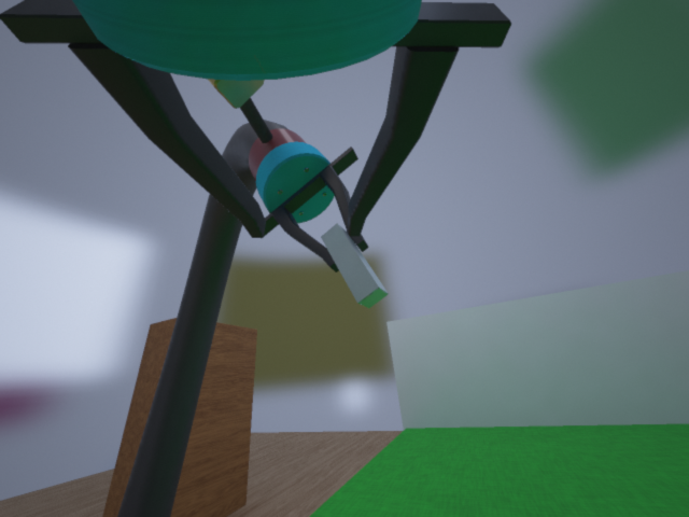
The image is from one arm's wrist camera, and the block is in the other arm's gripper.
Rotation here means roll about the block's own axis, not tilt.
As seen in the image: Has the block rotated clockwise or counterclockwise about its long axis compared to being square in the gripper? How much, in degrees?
counterclockwise, 6°
